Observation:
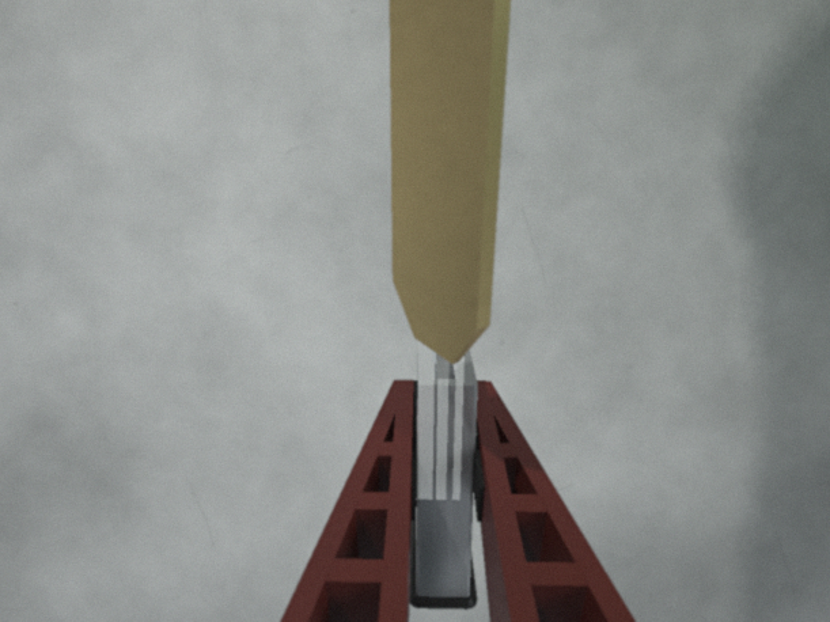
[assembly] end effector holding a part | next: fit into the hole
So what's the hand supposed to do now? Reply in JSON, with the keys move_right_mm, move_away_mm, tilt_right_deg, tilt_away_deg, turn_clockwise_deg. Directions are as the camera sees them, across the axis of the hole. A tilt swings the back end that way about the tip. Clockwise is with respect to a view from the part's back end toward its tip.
{"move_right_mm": 1.5, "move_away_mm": 24.2, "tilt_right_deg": 0, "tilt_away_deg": 7, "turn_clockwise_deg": 34}
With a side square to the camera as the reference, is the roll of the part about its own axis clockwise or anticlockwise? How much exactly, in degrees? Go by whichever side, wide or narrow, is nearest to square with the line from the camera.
anticlockwise, 36 degrees
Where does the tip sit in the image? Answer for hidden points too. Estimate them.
[435, 349]
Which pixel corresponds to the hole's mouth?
[444, 354]
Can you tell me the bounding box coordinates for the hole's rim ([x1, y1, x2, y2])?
[435, 335, 455, 376]
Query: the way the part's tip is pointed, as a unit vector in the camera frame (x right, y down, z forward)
[0.00, 0.92, 0.38]
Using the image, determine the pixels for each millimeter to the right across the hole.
5.1
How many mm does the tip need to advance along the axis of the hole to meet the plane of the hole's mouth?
10.1 mm
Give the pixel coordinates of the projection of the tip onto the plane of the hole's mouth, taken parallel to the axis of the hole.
[434, 410]
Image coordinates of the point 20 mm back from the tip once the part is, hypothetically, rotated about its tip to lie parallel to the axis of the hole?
[437, 216]
